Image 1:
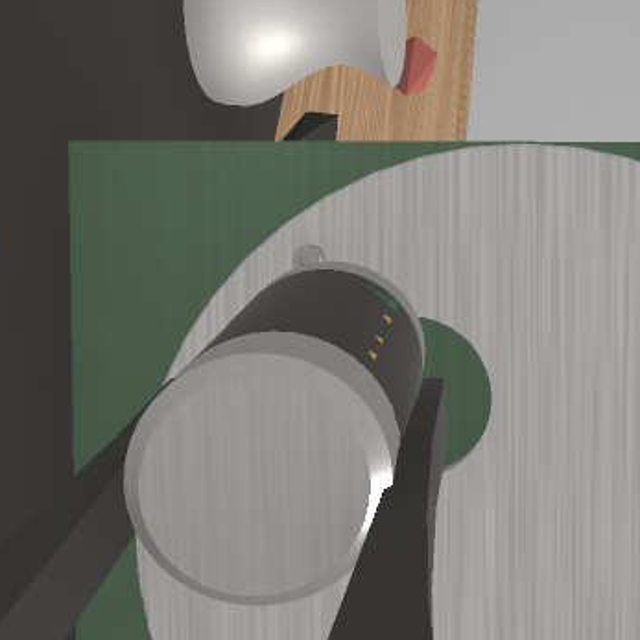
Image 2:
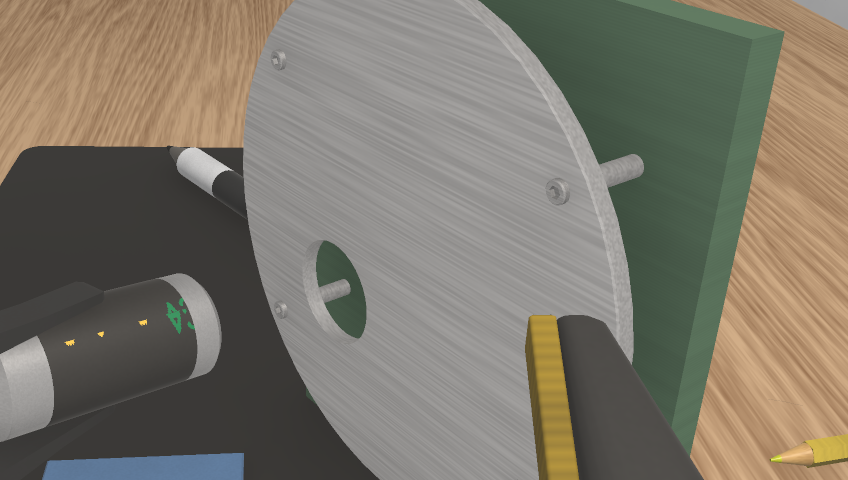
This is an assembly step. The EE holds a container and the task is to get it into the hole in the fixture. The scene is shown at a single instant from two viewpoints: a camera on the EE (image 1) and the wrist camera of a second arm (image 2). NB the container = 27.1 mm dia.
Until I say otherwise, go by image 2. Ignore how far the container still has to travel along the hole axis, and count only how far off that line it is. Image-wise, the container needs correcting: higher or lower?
Lower

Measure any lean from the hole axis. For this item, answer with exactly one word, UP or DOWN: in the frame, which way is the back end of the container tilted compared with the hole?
UP

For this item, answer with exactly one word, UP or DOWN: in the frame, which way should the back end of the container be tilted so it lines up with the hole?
DOWN

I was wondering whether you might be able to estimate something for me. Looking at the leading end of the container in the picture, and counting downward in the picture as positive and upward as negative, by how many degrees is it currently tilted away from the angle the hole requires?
+2°

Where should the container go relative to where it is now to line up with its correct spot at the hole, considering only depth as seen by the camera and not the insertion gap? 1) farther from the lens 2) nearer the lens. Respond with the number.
2

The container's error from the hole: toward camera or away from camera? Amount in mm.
Away from camera, 15 mm.

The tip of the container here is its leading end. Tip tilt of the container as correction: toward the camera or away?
As correction, the tip should be tilted 7° toward the camera.

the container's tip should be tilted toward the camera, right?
yes
